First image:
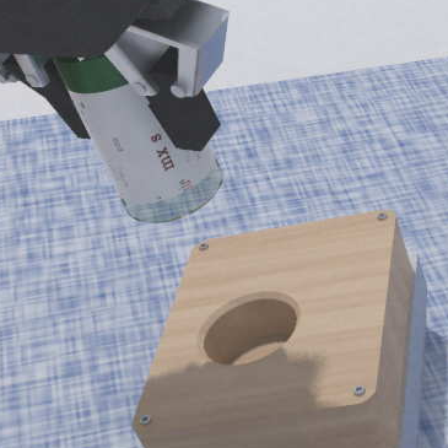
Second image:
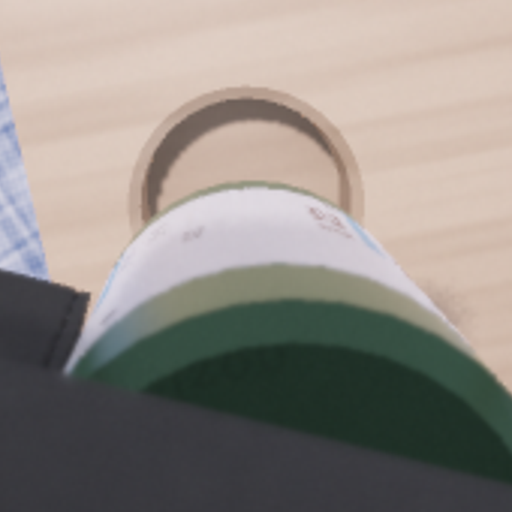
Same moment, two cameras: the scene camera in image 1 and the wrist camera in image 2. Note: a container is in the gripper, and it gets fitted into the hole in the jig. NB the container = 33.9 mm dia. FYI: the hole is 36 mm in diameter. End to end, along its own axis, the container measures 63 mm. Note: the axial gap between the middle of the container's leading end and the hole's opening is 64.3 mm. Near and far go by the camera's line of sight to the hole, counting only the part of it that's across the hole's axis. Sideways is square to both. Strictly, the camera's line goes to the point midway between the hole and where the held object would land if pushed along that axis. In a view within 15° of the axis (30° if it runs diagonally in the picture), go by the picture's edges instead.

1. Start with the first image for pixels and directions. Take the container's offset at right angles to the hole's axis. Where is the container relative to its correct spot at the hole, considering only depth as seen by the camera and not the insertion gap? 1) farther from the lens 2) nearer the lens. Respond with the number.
2
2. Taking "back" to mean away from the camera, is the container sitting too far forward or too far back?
too far forward
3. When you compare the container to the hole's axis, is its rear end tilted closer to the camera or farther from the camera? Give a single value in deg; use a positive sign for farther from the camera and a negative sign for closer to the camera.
0
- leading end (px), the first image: [176, 195]
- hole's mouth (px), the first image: [248, 327]
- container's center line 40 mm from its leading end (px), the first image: [130, 92]
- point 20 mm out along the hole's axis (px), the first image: [230, 285]
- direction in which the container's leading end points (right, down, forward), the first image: [0.24, 0.79, 0.57]
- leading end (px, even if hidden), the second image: [252, 328]
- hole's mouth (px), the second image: [247, 206]
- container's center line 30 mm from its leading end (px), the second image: [265, 413]
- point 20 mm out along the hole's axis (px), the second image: [251, 224]
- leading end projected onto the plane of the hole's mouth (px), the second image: [238, 236]
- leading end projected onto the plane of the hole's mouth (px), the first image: [240, 336]
